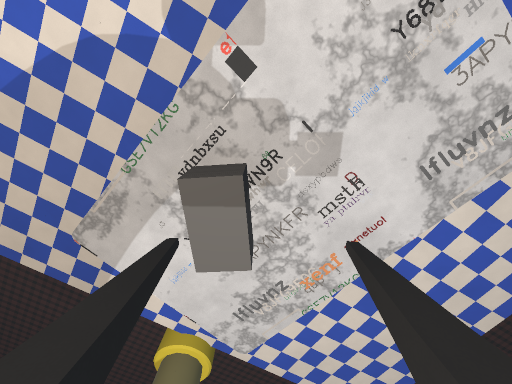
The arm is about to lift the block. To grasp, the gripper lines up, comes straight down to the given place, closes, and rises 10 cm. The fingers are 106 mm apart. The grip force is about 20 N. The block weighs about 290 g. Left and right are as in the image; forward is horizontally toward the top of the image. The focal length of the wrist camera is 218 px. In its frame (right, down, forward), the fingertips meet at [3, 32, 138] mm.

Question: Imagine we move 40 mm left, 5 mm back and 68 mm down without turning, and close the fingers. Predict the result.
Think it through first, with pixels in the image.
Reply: Open fingertips: [163, 205] and [276, 207]
Their height above the table: 53 mm
Way in: clear.
Between the pads: nothing. They close 3 mm short of it.
Answer: The fingers miss it, and close on air.

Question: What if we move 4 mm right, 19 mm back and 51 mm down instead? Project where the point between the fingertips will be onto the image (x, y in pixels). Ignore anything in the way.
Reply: [266, 229]

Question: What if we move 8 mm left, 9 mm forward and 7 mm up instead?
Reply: [247, 236]

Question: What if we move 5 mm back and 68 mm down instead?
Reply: [261, 206]
